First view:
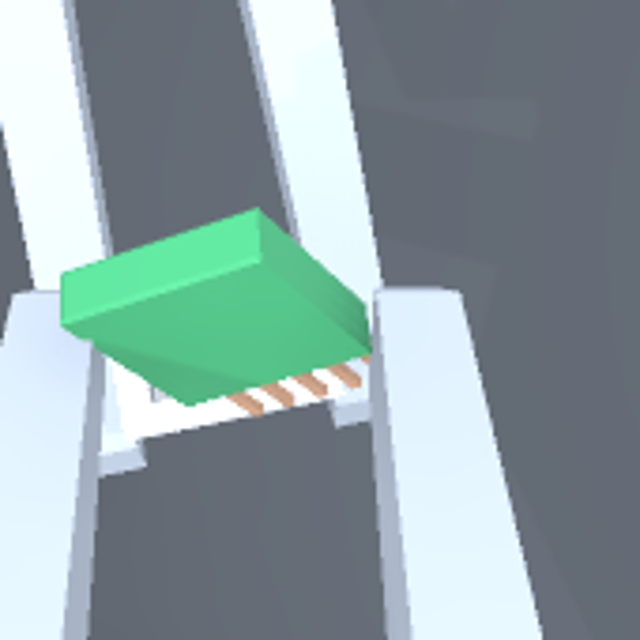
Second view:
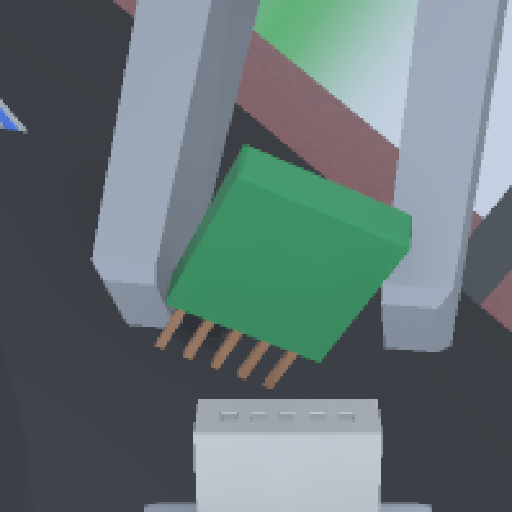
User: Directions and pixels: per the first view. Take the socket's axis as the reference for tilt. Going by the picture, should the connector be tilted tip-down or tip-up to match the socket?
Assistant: tip-up
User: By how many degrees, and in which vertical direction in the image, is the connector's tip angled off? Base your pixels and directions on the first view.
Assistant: 18° down
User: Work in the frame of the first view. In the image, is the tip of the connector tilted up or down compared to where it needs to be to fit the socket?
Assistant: down
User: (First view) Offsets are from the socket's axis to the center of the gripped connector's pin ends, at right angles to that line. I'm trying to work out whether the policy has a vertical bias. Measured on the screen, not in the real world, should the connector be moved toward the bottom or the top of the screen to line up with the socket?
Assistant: Top
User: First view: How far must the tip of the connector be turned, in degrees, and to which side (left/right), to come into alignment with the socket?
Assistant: 29 degrees, left
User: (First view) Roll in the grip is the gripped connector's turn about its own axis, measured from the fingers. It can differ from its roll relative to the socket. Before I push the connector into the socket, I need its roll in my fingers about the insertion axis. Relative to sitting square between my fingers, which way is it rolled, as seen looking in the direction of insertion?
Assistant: Counterclockwise
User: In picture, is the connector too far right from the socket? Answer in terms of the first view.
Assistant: Yes
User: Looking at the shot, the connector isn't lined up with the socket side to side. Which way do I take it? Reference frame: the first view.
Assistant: Left
